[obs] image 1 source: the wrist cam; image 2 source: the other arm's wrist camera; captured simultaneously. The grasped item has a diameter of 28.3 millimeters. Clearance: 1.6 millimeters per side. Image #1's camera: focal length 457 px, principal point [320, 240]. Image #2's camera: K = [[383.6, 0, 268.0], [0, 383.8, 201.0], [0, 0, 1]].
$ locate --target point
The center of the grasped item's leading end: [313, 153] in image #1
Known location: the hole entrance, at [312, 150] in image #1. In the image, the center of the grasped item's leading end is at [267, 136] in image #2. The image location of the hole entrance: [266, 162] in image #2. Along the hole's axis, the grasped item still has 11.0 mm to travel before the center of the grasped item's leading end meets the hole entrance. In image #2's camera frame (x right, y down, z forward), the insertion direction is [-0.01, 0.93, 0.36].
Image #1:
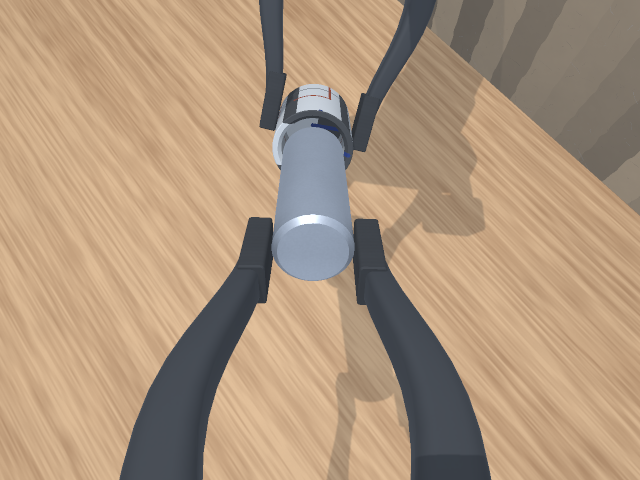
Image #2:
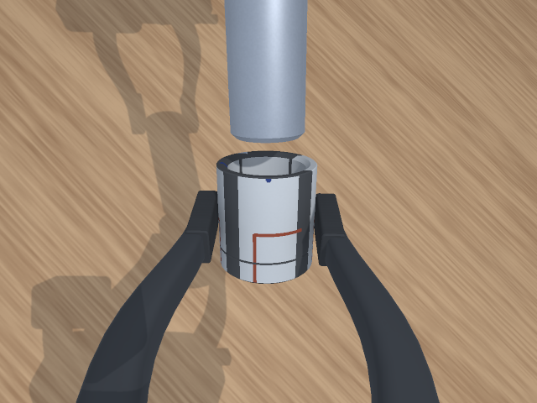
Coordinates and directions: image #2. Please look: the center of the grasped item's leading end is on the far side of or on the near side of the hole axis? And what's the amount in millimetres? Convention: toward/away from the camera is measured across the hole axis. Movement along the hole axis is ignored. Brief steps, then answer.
Image #2: leading end at [267, 136], hole at [266, 162]
Image #1: leading end at [313, 153], hole at [312, 150]
Let g be the gap along the axis, d the offset away from image #2's camera, and s the offset to the right in image #2
s ≈ 0.3 mm
In image #2 it looks 9.8 mm out along the axis: 0.96 g + 0.27 d = 9.8
In image #1 it looks 1.8 mm out along the axis: 0.4 g + 0.9 d - 0.16 s = 1.8
Solving: g = 11.0 mm, d = -2.8 mm
=> Near side, 2.8 mm
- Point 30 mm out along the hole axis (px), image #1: [311, 177]
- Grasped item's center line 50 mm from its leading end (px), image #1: [313, 210]
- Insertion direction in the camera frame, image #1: [0.00, -0.57, 0.82]
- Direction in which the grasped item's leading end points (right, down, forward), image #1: [-0.01, -0.59, 0.81]
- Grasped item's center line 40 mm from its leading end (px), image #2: [266, 21]
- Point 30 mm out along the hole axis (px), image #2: [267, 84]
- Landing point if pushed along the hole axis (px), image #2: [267, 164]
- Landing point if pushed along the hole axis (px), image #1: [313, 144]
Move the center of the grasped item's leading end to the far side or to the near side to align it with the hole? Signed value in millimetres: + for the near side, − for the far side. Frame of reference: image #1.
-2.9
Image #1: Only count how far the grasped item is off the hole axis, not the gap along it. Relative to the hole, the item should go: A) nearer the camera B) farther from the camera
B
